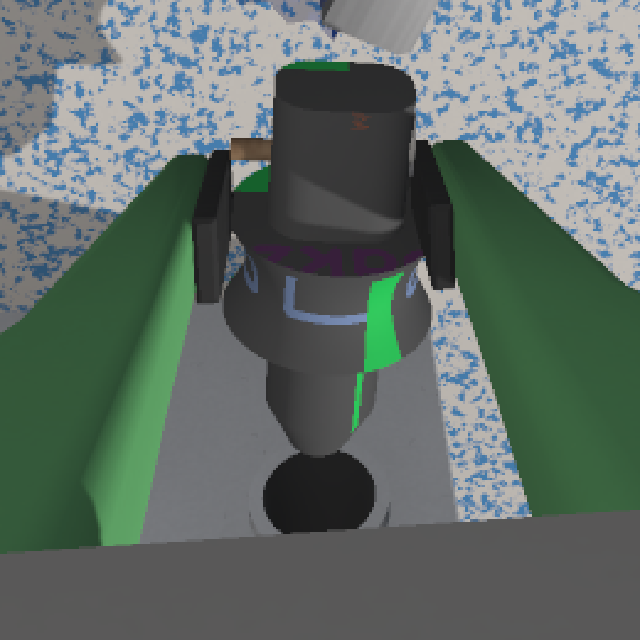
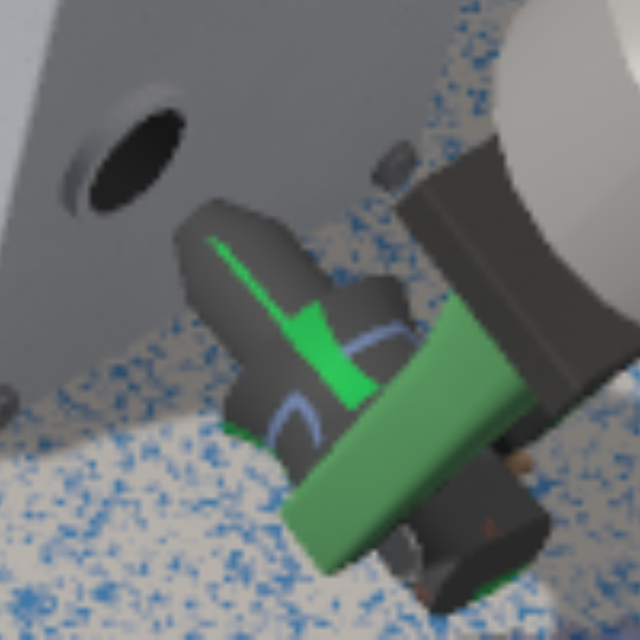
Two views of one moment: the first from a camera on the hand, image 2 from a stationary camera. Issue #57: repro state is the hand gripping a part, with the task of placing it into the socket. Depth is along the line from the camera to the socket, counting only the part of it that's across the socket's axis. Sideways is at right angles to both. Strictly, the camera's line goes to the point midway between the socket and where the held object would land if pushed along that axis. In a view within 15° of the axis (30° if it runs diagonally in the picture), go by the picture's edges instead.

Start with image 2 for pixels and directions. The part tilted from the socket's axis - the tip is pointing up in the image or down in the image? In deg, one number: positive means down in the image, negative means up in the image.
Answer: -8

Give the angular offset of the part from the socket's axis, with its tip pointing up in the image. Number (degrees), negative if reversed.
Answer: 8

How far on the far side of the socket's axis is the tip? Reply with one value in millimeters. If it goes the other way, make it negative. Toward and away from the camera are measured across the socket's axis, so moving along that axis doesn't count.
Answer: 0.2
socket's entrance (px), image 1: (319, 494)
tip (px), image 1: (317, 435)
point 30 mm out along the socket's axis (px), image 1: (310, 314)
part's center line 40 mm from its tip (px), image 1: (339, 156)
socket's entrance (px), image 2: (136, 161)
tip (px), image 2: (199, 221)
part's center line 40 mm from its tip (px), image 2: (436, 501)
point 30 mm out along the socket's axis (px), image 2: (334, 338)
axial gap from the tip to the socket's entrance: 10.0 mm
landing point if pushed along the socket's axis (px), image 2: (135, 164)
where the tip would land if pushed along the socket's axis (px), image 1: (320, 491)
